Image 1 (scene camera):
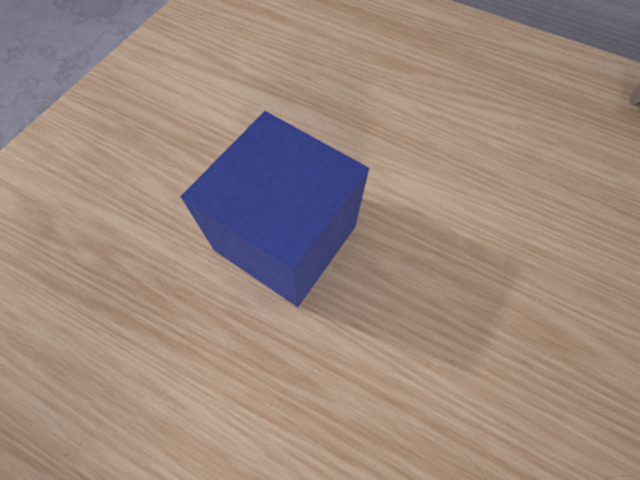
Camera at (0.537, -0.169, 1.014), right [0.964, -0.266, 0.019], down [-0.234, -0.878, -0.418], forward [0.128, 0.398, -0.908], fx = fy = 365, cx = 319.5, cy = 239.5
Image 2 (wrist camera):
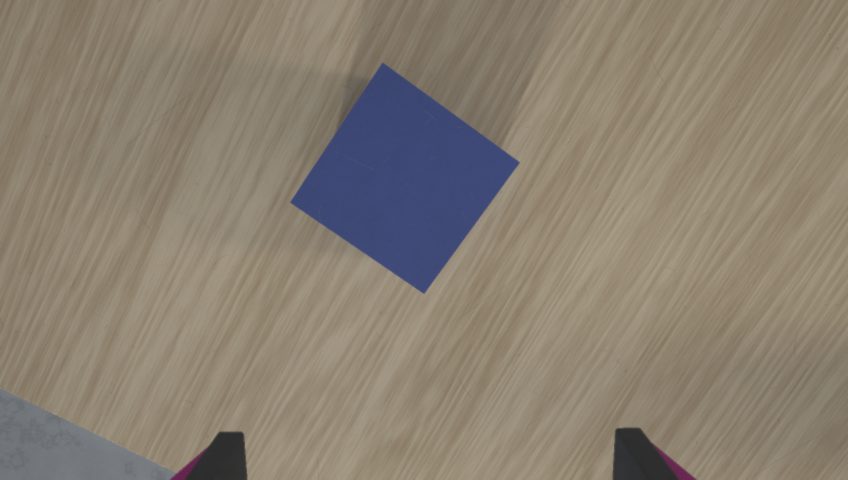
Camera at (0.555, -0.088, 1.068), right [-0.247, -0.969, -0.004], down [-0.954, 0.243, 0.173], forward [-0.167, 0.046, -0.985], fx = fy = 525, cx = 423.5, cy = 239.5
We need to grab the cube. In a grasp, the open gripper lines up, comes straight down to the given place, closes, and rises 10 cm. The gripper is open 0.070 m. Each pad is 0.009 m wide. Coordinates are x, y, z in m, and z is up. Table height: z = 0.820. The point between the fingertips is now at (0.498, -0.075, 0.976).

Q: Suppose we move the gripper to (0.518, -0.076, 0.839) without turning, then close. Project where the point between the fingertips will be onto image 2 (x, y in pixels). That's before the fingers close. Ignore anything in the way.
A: (418, 236)

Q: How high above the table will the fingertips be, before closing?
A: 0.019 m

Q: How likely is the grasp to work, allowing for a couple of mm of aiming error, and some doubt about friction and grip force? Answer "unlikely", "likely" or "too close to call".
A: unlikely

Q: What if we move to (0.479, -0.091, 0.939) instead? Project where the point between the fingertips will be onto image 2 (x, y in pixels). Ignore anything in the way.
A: (506, 427)

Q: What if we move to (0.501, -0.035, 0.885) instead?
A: (320, 331)

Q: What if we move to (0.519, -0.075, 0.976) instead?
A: (402, 360)

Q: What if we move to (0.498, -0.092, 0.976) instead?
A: (519, 436)
